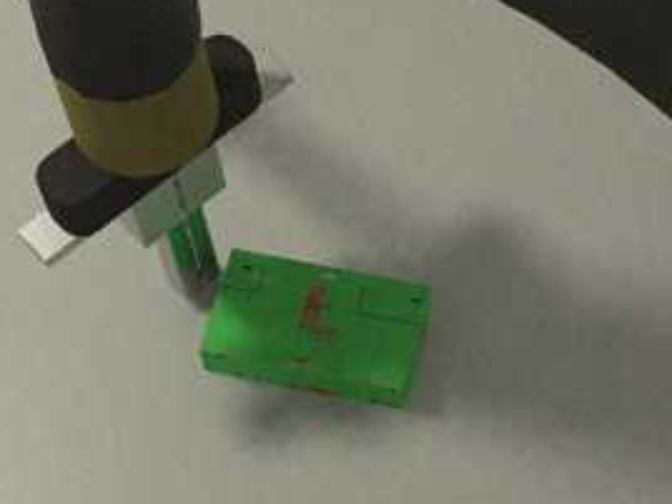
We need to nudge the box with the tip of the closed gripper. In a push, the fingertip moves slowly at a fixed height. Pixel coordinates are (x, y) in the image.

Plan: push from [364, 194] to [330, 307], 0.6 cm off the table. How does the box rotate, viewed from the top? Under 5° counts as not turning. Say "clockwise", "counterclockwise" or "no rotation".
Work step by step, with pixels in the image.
In the image, it goes mostly down.
The center of mass is at [317, 328]. Projected to the push's height, it's at [318, 333].
The push's line passes through the center of mass.
Pushing down, through the center of mass, slides it with almost no turn.
Answer: no rotation
